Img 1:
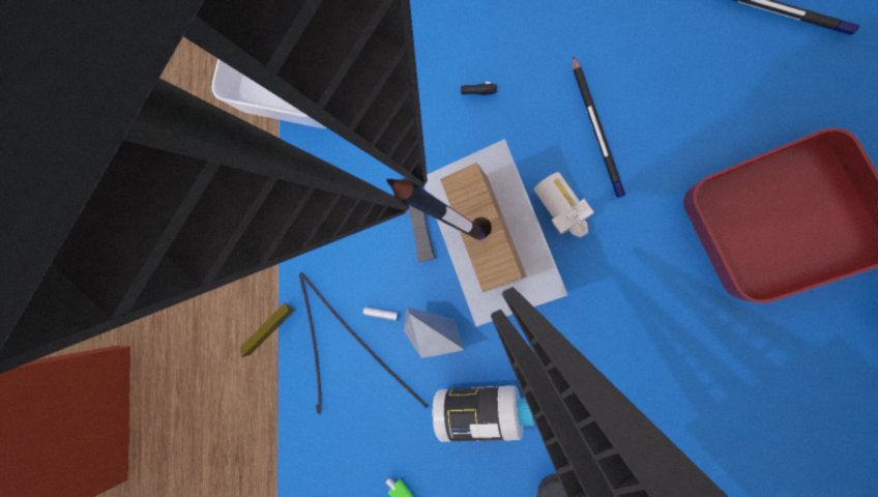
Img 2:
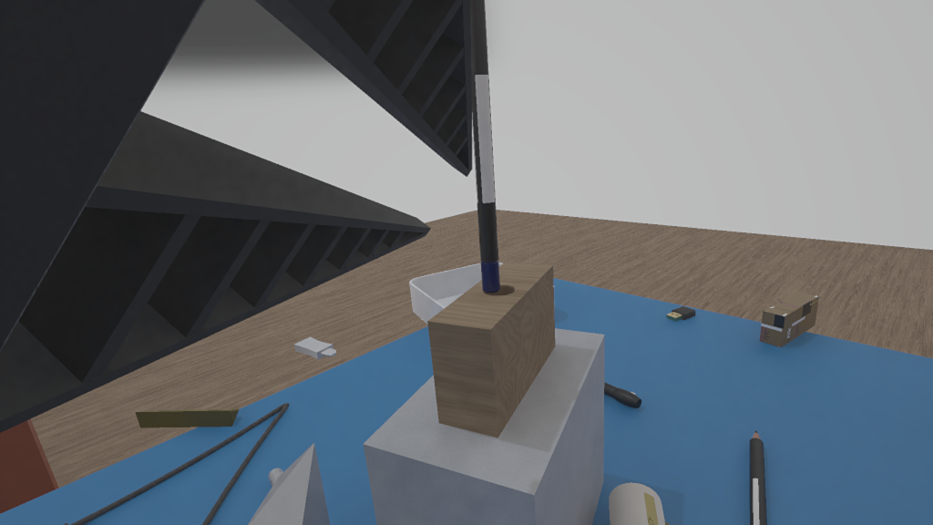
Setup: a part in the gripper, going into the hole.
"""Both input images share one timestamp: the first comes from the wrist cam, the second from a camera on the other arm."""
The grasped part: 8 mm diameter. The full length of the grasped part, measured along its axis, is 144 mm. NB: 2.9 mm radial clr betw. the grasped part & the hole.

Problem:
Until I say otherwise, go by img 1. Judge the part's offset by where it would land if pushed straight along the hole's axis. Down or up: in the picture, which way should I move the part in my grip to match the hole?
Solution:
up
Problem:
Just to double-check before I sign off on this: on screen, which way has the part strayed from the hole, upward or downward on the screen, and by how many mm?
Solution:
Downward, 4.4 mm
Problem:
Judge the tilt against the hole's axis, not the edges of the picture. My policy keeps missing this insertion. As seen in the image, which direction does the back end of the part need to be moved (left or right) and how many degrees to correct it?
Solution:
Right, 2 degrees
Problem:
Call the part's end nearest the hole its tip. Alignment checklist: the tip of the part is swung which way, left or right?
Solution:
right
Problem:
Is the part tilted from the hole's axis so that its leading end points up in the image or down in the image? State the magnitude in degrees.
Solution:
2° down
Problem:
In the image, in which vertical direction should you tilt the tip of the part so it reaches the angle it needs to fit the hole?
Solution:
Up
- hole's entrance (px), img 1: (480, 227)
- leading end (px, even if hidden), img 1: (479, 234)
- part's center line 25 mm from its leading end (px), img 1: (471, 229)
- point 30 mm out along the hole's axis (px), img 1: (472, 222)
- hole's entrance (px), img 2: (499, 290)
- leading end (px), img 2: (491, 291)
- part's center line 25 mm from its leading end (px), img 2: (488, 236)
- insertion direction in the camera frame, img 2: [0.08, 0.96, 0.28]
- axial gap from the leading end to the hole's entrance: 0.7 mm
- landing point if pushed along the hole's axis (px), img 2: (491, 292)
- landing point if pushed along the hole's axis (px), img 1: (479, 234)
